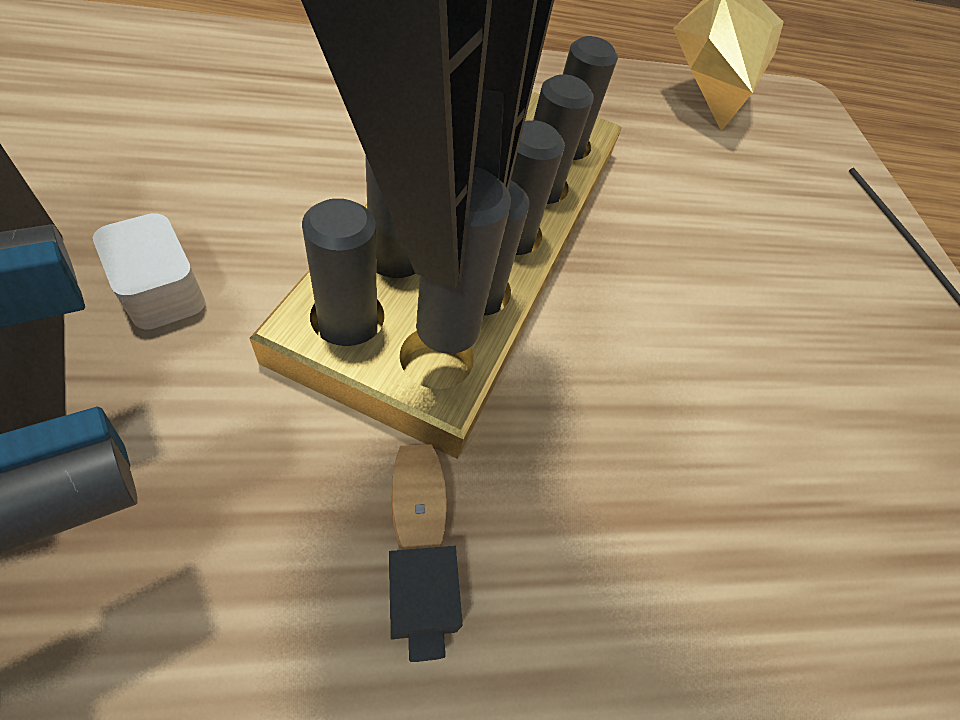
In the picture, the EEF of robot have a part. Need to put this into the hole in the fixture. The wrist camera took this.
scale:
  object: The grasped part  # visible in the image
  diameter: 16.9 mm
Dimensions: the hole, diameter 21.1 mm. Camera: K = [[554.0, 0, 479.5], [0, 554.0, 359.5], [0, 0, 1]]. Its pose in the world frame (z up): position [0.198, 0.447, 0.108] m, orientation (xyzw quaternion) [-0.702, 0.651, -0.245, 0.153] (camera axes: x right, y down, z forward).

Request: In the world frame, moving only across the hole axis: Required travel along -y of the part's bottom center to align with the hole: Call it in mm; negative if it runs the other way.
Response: -1.8
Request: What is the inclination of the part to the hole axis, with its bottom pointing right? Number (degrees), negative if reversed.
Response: 0
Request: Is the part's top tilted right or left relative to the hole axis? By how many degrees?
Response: 0°
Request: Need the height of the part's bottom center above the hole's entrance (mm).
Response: 11.4
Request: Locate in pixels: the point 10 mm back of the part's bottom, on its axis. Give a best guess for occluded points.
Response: [450, 308]
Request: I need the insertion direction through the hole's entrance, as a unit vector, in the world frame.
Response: [0.00, 0.00, -1.00]
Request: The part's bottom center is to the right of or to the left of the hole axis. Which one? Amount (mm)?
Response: 1.7 mm right
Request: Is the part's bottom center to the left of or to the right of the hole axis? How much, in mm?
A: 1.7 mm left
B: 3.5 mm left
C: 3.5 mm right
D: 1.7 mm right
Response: D
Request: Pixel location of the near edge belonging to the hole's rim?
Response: [431, 388]
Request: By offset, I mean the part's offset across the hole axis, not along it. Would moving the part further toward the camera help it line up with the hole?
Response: Yes
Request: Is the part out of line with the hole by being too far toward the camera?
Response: No
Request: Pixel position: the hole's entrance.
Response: [437, 356]
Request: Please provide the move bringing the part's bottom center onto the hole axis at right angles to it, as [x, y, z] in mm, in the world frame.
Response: [-1.1, 1.8, 0.0]
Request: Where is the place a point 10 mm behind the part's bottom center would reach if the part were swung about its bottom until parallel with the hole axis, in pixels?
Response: [451, 308]
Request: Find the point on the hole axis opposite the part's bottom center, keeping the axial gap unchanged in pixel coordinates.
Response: [440, 333]
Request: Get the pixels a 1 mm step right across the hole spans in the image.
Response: 3.5
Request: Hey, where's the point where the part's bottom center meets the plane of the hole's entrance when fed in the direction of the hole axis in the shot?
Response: [443, 354]
